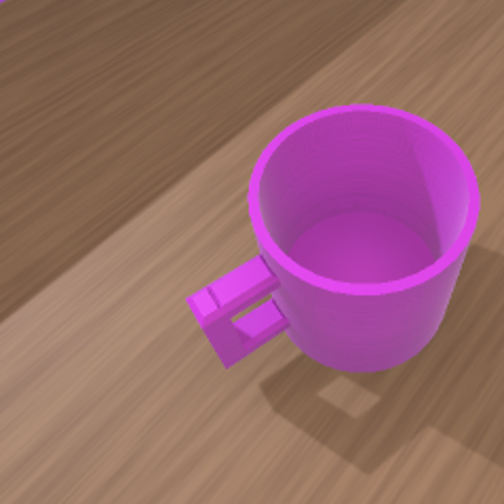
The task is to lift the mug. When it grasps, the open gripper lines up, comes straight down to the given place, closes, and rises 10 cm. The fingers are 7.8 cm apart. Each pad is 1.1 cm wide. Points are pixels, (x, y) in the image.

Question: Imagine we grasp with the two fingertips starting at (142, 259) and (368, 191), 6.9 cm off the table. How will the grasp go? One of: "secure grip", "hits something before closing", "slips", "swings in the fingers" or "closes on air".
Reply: secure grip
